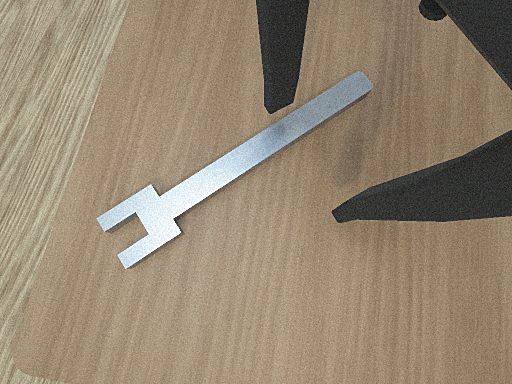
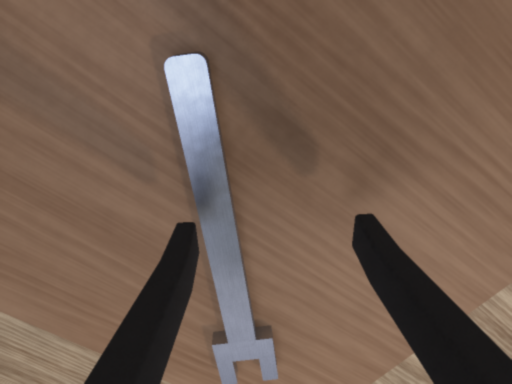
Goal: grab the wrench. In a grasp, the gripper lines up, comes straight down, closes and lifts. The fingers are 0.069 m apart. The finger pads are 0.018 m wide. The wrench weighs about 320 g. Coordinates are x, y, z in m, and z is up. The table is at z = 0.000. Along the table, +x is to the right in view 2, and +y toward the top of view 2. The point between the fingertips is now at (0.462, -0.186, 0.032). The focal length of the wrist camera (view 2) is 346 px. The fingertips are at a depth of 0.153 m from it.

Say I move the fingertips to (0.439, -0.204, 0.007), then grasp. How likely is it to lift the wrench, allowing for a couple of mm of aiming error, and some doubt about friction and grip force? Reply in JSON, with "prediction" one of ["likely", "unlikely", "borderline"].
{"prediction": "likely"}

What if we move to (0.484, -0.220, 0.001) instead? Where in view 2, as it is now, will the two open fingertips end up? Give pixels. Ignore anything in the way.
(247, 257) and (368, 251)

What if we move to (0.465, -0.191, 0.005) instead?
(210, 216) and (343, 210)

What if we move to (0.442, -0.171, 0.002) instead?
(161, 181) and (300, 175)
